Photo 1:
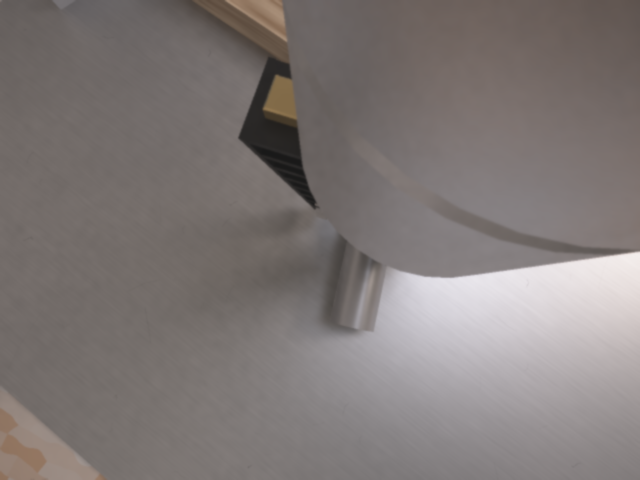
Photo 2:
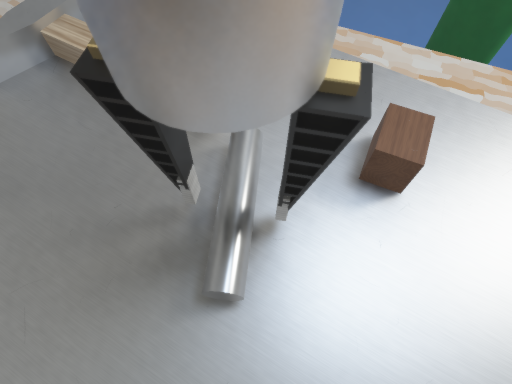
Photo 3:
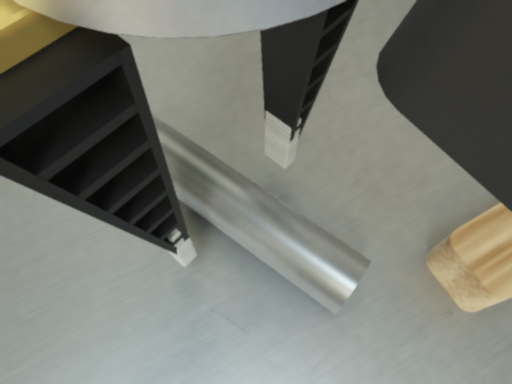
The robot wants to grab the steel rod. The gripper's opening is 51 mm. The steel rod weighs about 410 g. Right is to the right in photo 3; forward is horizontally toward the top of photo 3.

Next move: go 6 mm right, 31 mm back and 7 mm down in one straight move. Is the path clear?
No
